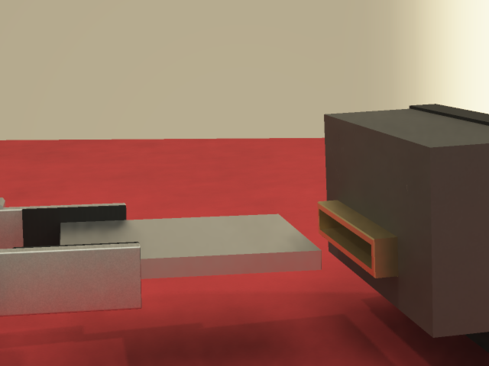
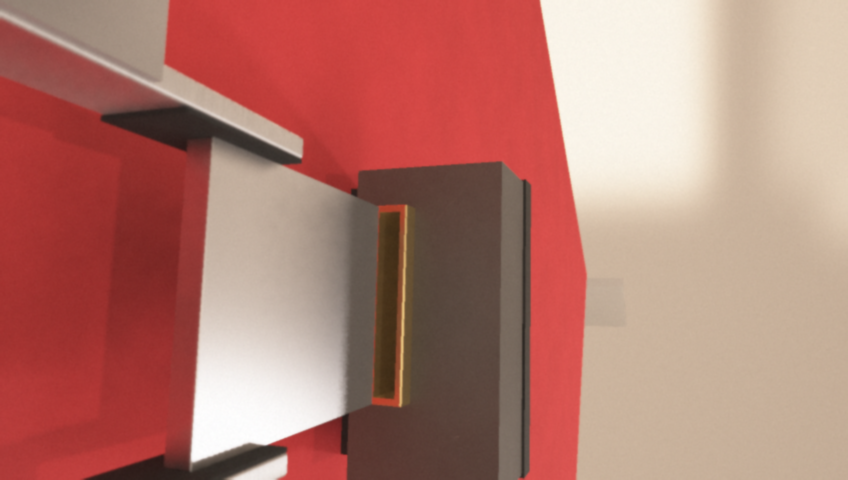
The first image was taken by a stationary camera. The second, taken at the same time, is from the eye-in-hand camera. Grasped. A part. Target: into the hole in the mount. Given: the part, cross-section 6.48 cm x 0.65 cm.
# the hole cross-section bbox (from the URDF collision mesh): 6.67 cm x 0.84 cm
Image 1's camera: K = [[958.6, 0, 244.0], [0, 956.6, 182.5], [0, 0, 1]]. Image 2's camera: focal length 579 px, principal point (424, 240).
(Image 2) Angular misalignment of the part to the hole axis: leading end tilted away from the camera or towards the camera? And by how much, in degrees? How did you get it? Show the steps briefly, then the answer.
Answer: Leading end at (366, 303)
50 mm back along its center line: (284, 301)
If it were straight, that would be at (277, 301)
The difference has a component of 7.1 px towards the camera
At about 3.34 px/mm, that's 7.1 / 3.34 = 2.1 mm
Its tail end leans asin(2.1 / 50) = 2° that way, so its leading end points away from the camera
So: 2 deg away
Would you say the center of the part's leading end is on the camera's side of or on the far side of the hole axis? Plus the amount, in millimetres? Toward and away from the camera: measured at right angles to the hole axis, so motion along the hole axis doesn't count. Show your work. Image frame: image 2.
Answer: Image 2: leading end at (366, 303), hole at (386, 303)
Image 1: leading end at (298, 239), hole at (342, 236)
Let g be the gap along the axis, d the offset away from image 2's camera, and s the offset downward in image 2
s ≈ 0.1 mm
In image 2 it looks 6.7 mm out along the axis: 0.42 g + 0.91 d = 6.7
In image 1 it looks 16.0 mm out along the axis: 0.96 g + 0.06 d - 0.26 s = 16.0
Solving: g = 16.7 mm, d = -0.4 mm
So: 0.4 mm to the camera's side
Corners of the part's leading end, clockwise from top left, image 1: (278, 213), (322, 250), (321, 269), (278, 230)
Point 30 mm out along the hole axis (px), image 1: (262, 243)
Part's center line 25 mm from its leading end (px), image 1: (229, 242)
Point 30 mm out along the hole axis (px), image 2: (346, 302)
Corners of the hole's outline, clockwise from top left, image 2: (379, 212), (400, 211), (394, 399), (373, 397)
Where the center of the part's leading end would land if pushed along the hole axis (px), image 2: (387, 303)
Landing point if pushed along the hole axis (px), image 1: (343, 235)
